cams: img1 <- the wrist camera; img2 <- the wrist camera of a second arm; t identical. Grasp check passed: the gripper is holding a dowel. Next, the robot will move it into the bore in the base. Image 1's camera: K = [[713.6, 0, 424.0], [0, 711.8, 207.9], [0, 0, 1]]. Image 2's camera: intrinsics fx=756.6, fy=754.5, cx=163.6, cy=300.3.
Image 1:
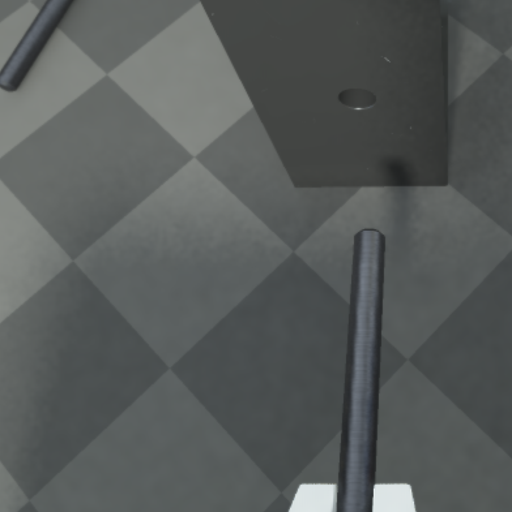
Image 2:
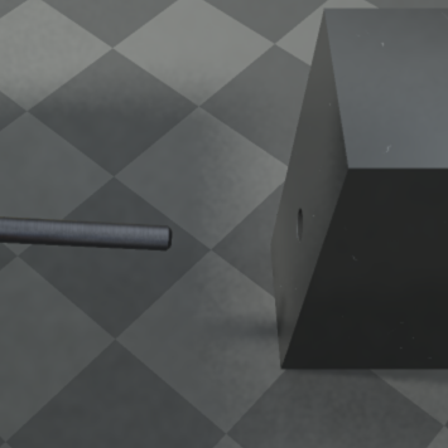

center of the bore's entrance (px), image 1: [357, 99]
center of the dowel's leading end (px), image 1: [370, 233]
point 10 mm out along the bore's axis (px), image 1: [354, 155]
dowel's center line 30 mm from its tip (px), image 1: [358, 447]
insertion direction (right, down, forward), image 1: [0.01, -0.92, 0.40]
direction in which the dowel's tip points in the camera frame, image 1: [0.01, -0.87, 0.49]
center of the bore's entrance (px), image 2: [299, 224]
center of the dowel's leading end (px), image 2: [171, 238]
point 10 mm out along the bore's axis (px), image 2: [243, 224]
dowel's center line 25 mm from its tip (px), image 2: [27, 231]
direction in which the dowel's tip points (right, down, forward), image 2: [0.99, 0.04, 0.09]
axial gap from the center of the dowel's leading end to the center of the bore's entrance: 22.9 mm
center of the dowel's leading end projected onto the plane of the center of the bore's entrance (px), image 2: [301, 238]
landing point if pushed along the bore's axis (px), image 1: [376, 98]

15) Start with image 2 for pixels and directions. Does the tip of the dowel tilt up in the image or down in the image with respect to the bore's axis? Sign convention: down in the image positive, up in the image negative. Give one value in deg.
2.9

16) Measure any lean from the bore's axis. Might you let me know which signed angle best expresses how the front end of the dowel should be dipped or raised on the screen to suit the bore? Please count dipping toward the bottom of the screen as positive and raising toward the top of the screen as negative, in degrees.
-2.9°

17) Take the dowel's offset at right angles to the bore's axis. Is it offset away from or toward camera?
Toward

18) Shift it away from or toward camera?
Away

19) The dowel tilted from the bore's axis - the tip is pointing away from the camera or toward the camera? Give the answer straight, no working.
away

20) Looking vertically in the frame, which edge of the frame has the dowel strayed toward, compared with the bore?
The bottom edge

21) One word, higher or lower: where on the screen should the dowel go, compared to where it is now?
higher

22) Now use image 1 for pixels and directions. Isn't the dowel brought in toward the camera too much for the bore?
Yes

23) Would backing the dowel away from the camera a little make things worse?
No
